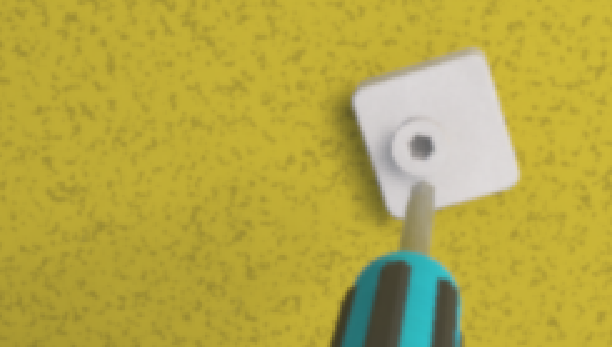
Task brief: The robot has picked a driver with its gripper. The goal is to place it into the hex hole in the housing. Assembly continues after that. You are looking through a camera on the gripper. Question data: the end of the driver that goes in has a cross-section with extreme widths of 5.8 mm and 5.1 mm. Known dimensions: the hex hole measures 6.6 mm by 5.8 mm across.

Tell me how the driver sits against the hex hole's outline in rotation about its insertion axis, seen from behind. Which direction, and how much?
Clockwise, 18 degrees

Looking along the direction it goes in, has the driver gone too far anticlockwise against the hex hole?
No

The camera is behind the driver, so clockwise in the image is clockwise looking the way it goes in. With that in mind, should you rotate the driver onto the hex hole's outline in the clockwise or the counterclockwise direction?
Rotate it in the counterclockwise direction.

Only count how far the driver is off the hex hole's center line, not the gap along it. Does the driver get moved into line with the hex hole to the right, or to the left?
left

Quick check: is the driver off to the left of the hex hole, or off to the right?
It's off to the right.

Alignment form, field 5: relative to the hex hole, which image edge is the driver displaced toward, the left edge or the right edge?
Right edge
